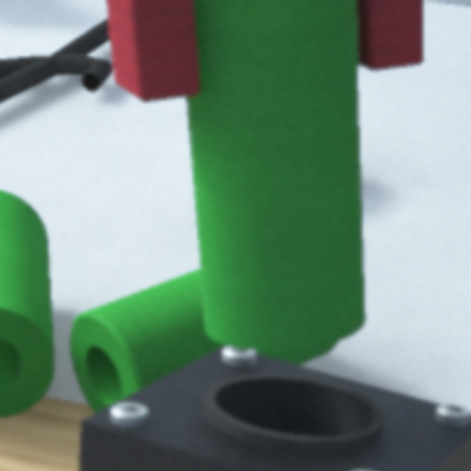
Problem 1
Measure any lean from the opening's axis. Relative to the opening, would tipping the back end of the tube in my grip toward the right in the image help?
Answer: Yes

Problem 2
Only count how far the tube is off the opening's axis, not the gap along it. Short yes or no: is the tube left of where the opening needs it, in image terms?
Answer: Yes

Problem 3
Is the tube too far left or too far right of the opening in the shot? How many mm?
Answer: Left, 3.2 mm

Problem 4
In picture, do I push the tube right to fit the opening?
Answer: Yes

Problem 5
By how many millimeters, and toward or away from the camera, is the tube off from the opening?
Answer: 3.6 mm away from the camera.

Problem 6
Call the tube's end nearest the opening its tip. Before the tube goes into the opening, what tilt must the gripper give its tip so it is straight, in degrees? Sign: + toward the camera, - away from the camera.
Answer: +3°

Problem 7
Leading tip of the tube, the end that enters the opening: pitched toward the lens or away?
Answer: Away

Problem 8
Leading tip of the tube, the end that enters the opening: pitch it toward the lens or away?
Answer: Toward the lens
